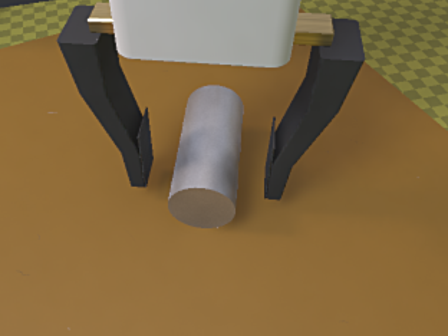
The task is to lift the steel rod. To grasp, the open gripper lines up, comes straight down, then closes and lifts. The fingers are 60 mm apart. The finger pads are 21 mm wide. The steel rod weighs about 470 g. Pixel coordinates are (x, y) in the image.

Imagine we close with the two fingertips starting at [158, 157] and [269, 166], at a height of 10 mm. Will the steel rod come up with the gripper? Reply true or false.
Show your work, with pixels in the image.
Way in: clear.
The fingers overlap it by 23 mm from their tips.
Width at the pads: 32 mm
Once gripped, the pads press on it head-on.
Weight: about 470 g
Center of mass: [208, 153], 0 mm horizontally from the middle of where it's gripped
The pads can hold that.
Answer: true
